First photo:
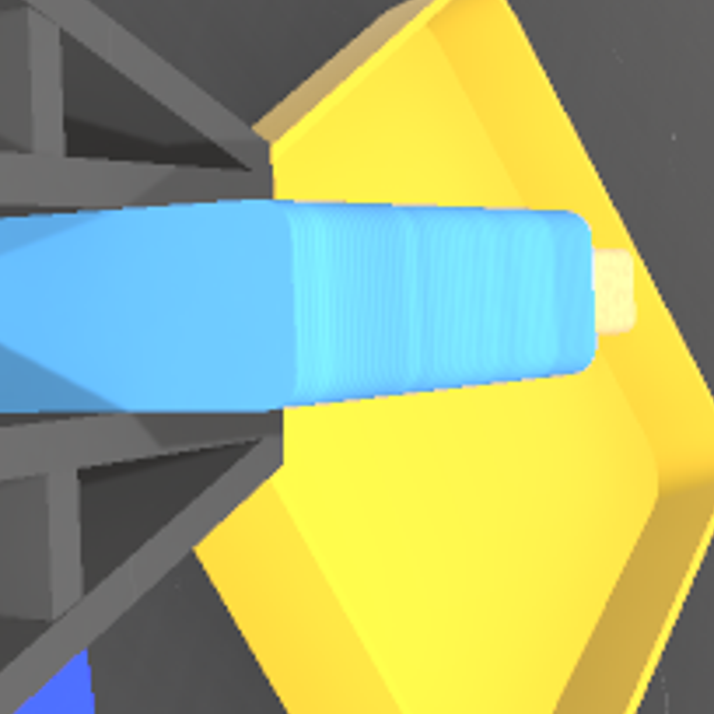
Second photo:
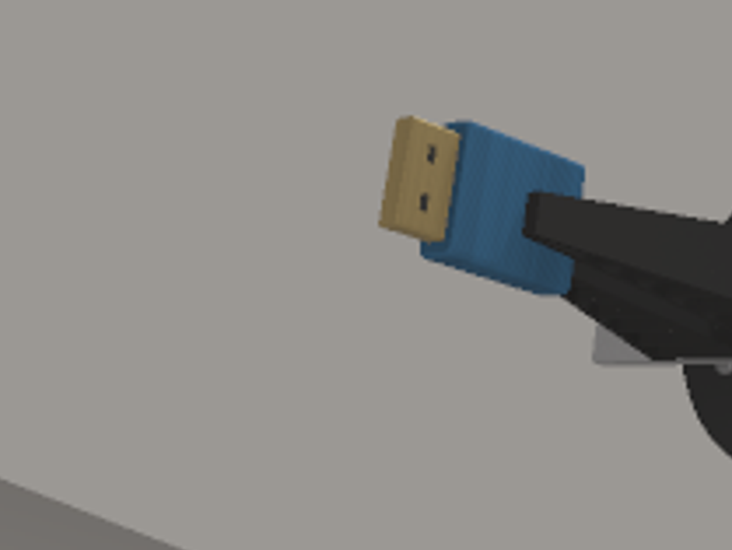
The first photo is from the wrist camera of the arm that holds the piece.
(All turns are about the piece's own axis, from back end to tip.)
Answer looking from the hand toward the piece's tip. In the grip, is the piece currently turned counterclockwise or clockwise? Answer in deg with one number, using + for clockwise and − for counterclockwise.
0
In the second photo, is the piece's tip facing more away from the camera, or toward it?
toward
